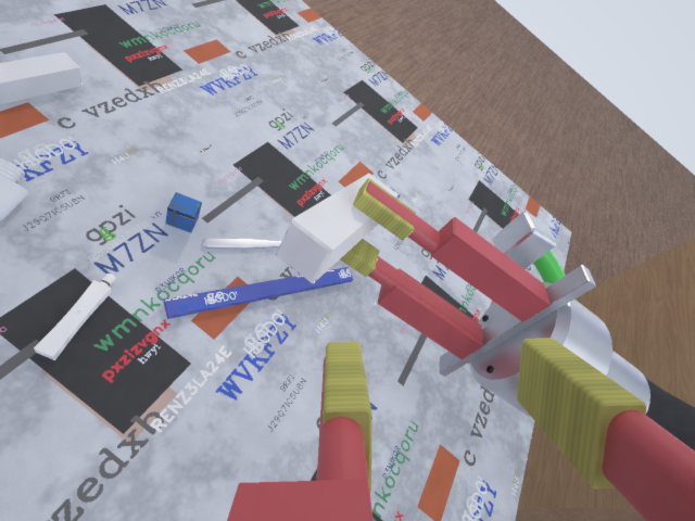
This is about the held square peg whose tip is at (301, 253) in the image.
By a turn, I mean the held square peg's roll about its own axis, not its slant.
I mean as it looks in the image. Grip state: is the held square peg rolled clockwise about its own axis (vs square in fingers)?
no
